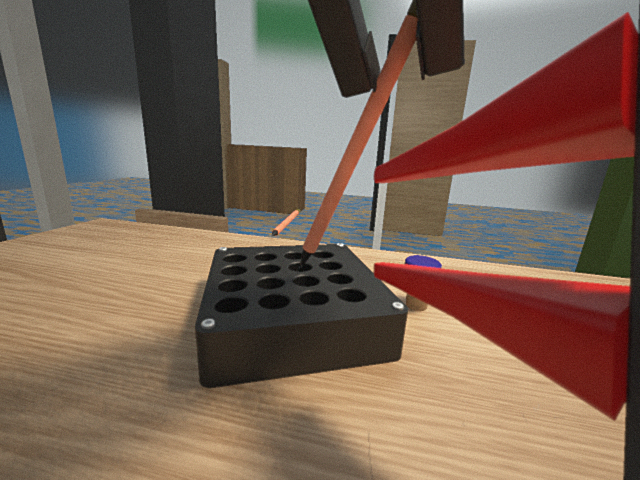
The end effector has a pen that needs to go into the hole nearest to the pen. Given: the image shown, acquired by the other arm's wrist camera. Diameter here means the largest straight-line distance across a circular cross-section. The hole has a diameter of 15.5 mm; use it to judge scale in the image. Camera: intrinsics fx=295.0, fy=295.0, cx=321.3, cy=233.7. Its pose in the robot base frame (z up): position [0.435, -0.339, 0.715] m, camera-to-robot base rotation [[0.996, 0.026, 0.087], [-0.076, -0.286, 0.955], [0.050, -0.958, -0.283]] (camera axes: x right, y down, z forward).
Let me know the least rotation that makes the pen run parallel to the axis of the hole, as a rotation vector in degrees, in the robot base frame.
[-13, -19, 0]

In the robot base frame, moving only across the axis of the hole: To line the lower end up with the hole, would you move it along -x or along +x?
+x

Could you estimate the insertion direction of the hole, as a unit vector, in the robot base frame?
[0.00, 0.00, -1.00]

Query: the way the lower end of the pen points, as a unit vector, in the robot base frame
[-0.32, 0.22, -0.92]

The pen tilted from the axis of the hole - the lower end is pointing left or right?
Left

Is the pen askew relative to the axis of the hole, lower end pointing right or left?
Left

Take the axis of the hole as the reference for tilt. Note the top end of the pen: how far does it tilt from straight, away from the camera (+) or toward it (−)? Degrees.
-13°

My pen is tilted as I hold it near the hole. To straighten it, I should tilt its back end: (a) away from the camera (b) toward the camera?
a

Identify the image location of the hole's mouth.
(306, 280)

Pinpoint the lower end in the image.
(300, 268)

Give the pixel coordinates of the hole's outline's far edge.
(306, 274)

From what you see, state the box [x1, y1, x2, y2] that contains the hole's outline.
[293, 274, 319, 286]

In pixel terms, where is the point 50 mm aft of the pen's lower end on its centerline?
(334, 193)

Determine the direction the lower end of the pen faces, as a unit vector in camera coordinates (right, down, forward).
[-0.38, 0.81, 0.44]

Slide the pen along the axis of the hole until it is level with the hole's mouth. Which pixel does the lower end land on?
(299, 279)
